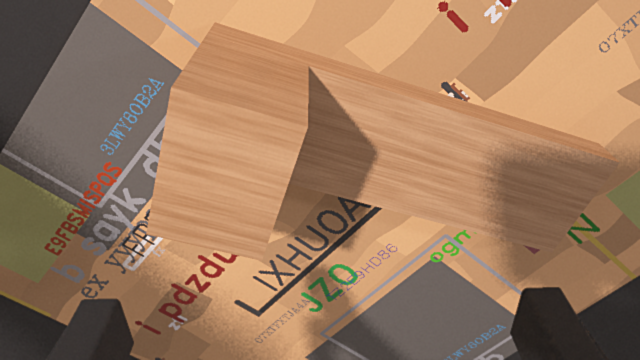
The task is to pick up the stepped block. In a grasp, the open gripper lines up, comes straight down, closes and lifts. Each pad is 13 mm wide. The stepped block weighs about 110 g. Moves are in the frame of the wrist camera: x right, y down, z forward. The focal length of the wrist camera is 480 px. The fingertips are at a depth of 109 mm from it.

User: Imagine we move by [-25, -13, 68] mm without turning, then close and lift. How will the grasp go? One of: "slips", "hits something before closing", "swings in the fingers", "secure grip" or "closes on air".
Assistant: closes on air

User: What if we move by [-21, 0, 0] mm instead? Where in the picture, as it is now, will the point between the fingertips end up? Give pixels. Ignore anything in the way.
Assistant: [230, 316]

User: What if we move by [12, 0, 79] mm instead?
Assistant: [351, 259]

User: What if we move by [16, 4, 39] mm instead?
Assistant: [372, 294]

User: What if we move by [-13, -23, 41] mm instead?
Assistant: [278, 206]

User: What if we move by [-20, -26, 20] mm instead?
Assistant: [247, 198]

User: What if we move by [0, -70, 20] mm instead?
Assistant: [321, 35]

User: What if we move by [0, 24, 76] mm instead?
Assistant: [321, 322]

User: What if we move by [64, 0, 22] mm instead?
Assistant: [556, 293]
